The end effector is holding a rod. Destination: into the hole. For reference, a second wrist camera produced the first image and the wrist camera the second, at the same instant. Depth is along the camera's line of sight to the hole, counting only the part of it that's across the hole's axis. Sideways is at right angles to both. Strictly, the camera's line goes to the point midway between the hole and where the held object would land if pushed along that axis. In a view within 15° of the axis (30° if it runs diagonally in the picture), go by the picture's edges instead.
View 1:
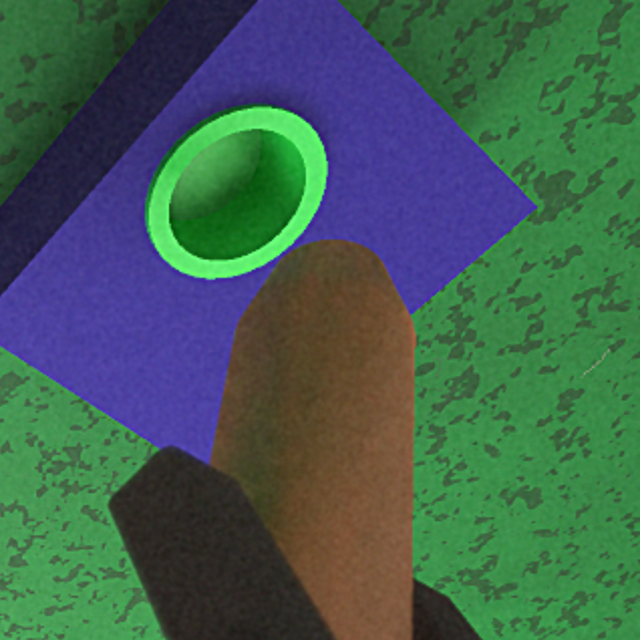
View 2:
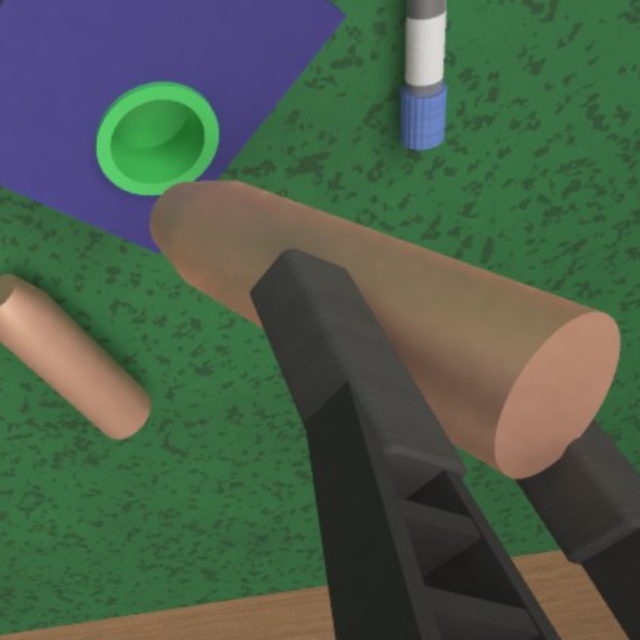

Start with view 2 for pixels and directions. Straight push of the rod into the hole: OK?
Not yet. Tilt the rod's rear end 27 degrees to the left and 6 degrees further from the camera, pivoting on its tip. Then guide it straight in.
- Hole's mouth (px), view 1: (236, 198)
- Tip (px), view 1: (326, 284)
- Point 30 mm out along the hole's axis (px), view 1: (324, 282)
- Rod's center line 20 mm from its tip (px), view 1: (315, 383)
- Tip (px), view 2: (180, 217)
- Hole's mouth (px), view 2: (157, 143)
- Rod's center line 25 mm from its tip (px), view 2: (271, 260)
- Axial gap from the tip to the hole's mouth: 29.7 mm
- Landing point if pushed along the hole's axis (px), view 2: (155, 142)
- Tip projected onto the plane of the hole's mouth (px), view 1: (239, 200)
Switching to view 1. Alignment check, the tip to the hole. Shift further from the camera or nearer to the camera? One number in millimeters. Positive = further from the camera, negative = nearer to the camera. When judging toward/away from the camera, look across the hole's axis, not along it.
-0.6
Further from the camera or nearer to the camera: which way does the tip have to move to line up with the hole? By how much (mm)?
0.6 mm nearer
